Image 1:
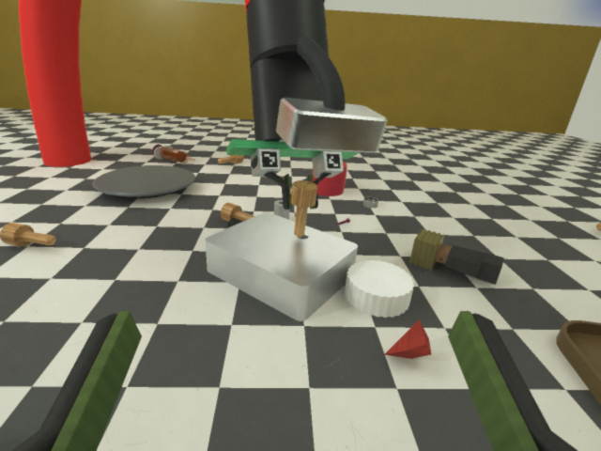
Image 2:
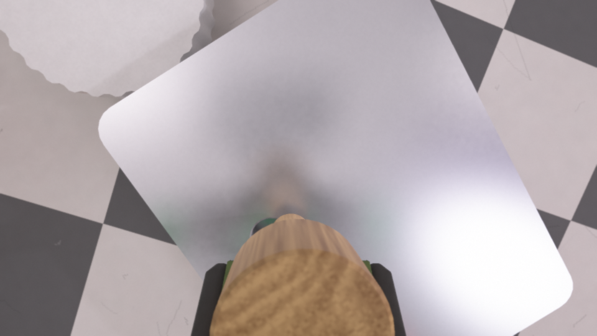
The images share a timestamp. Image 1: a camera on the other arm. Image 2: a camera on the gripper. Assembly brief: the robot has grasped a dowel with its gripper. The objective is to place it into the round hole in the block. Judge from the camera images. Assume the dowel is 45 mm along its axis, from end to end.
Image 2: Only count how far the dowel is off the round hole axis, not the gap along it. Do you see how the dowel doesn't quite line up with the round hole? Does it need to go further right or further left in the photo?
It needs to go further left.
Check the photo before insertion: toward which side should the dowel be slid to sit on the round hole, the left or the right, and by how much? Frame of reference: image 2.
The left, 5 mm
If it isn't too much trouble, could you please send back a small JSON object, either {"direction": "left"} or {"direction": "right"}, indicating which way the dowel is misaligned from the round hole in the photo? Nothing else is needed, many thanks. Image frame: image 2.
{"direction": "right"}
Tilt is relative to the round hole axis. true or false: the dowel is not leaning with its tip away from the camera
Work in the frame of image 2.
false
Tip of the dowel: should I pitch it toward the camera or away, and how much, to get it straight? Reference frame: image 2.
Toward, 4°
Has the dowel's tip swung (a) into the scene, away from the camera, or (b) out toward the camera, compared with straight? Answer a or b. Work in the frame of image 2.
a
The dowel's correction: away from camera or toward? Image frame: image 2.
Away from the camera.
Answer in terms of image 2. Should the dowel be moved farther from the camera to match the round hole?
Yes
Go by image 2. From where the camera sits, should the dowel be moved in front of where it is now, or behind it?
behind
